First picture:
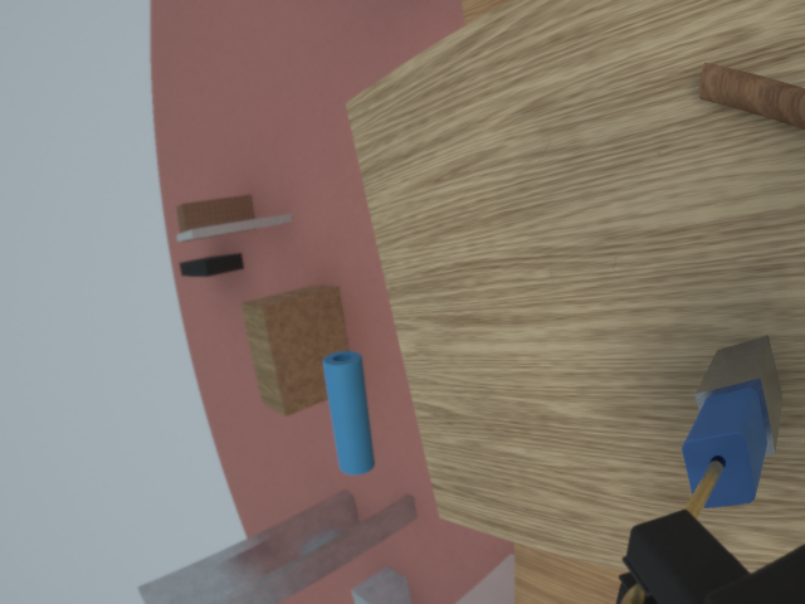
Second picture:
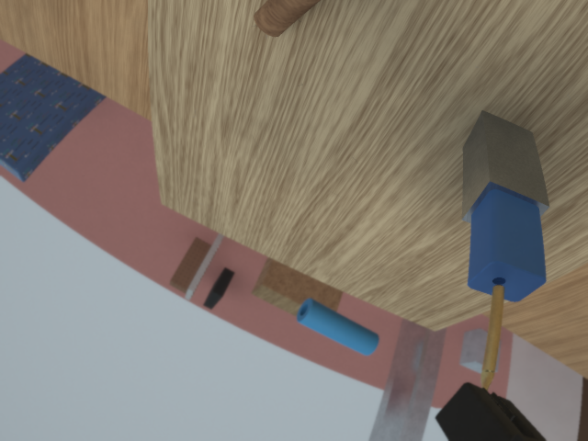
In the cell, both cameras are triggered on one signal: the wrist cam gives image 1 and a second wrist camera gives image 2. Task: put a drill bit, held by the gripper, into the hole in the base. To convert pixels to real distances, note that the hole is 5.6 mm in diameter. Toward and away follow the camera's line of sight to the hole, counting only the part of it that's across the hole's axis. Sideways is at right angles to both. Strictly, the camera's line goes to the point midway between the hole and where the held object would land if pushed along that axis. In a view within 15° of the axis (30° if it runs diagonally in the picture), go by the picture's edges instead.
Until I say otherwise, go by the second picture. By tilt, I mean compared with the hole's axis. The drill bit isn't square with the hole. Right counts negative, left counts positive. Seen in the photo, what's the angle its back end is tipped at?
2°

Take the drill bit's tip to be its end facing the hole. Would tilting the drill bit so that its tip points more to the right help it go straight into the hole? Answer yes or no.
no

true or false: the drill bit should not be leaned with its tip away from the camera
false

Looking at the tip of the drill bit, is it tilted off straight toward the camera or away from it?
Toward

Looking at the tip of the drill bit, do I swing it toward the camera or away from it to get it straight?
Away
